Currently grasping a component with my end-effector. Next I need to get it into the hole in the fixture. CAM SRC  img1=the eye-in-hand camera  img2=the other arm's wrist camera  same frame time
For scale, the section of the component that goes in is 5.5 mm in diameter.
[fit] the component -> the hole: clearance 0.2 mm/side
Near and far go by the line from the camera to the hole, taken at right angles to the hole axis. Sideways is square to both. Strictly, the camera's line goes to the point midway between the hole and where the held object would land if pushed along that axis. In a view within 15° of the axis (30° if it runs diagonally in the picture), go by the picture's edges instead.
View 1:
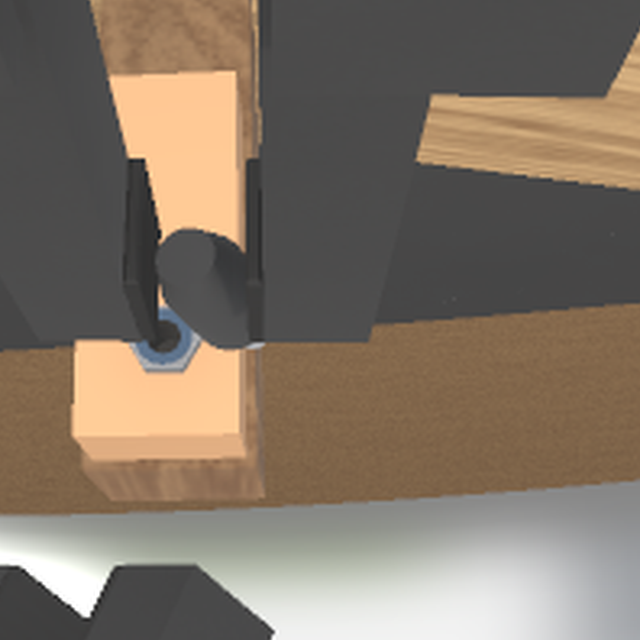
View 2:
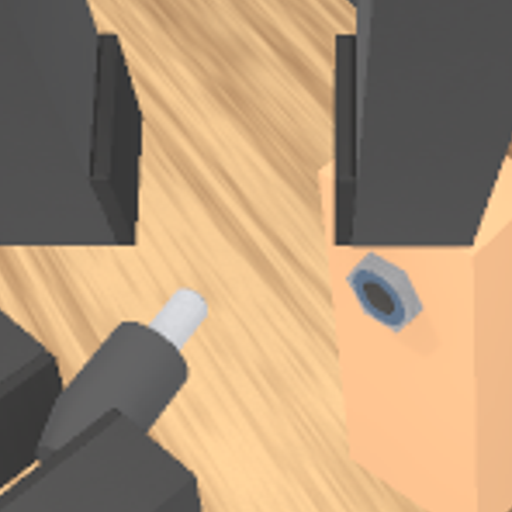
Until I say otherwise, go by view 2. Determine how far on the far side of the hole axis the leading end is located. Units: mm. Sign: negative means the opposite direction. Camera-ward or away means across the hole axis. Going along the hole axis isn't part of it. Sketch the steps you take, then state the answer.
View 2: leading end at (194, 299), hole at (378, 297)
View 1: leading end at (255, 332), hole at (163, 336)
Let g be the gap along the axis, d the offset away from view 2's camera, and s the offset downward in view 2
s ≈ -17.1 mm
In view 2 it looks 19.5 mm out along the axis: 0.87 g + 0.49 d + 0.02 s = 19.5
In view 1 it looks 12.8 mm across the axis (right is positive): 0.83 d - 0.55 s = 12.8
Solving: g = 20.5 mm, d = 4.1 mm
Answer: +4.1

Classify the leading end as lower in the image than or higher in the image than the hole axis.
Higher

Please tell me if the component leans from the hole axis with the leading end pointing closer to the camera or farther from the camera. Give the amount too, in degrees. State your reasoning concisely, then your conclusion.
If it were straight, the component would be seen about 66° from end-on
It's seen about 59° from end-on
Its tail end leans 66 - 59 = 7° closer to the camera, so its leading end points farther from the camera
Answer: Farther, 7 degrees

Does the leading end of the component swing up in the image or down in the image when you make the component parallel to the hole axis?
Down

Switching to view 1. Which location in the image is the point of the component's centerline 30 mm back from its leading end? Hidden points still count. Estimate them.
(189, 261)

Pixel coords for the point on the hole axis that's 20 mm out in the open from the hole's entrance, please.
(147, 295)

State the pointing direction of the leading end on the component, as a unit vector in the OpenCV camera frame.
[0.27, 0.37, 0.89]

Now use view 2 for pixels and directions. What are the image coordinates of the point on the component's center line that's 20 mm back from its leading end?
(113, 401)

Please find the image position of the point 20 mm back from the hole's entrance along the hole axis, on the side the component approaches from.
(285, 382)

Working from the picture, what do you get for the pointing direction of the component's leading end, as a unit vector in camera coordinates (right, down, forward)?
[0.48, -0.60, 0.64]

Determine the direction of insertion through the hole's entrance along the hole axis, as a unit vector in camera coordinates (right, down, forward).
[0.67, -0.52, 0.53]

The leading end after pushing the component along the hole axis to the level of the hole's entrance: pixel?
(293, 218)

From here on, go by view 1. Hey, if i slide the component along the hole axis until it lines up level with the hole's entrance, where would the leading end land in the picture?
(261, 371)
